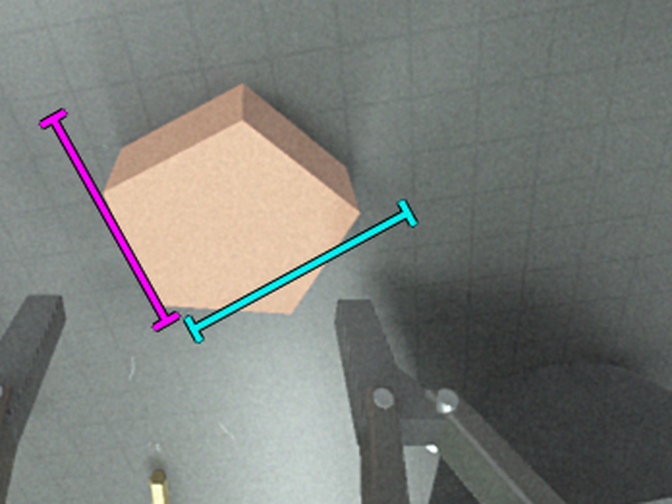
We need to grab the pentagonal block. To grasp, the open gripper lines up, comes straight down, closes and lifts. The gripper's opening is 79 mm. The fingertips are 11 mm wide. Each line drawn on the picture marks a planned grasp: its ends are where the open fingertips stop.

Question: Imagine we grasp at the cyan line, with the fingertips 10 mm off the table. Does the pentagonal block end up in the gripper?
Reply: No
